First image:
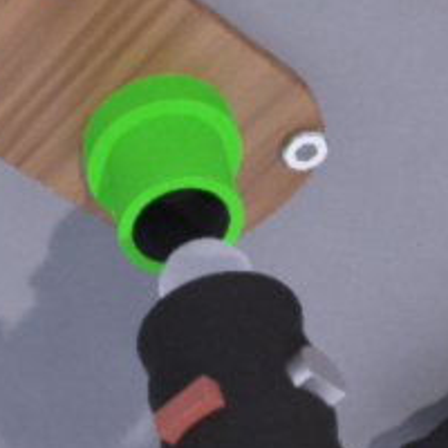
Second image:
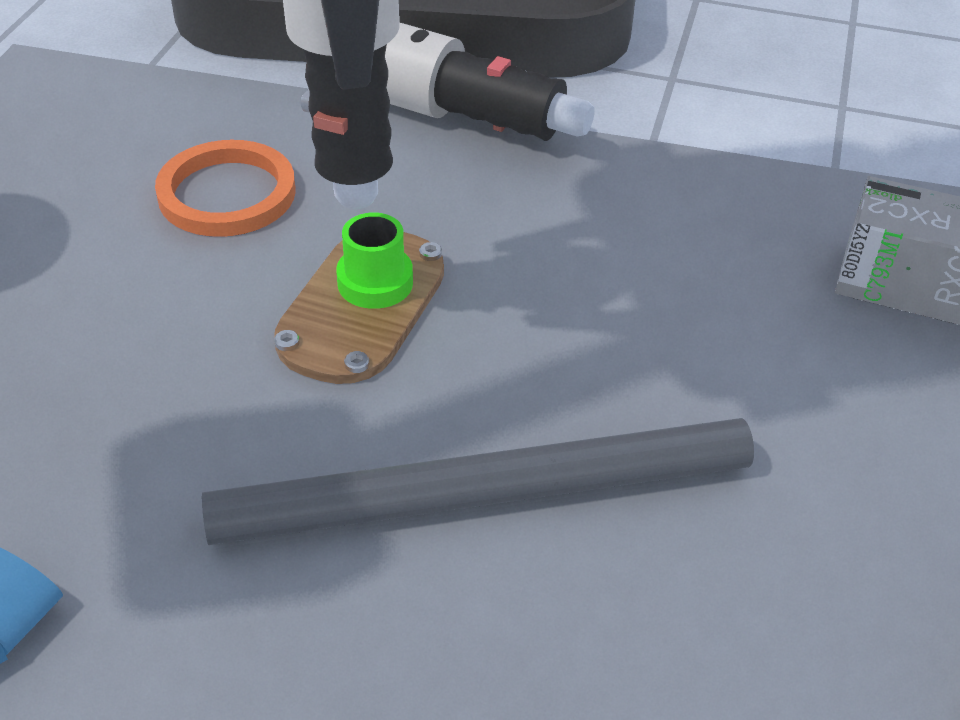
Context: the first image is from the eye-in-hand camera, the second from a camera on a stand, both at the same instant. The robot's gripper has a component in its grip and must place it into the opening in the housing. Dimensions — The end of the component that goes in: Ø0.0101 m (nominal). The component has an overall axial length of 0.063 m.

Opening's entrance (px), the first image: (180, 226)
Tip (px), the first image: (201, 267)
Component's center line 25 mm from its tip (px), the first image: (247, 436)
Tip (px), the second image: (356, 198)
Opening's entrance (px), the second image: (372, 231)
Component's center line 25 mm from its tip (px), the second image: (349, 105)
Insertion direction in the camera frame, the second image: [-0.02, 0.70, 0.71]
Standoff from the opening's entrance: 10.5 mm
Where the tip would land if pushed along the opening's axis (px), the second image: (358, 233)
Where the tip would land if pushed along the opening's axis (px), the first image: (184, 204)
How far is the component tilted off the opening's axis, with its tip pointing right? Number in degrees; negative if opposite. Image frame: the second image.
1
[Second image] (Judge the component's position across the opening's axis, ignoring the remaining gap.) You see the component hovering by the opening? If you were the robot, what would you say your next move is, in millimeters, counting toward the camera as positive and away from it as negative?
-0.6 mm
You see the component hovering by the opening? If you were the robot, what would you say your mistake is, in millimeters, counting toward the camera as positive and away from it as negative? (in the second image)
+0.6 mm
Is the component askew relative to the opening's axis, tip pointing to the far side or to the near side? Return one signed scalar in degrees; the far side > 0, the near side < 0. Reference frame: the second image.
0
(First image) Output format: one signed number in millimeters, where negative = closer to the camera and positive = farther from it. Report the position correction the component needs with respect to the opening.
3.1
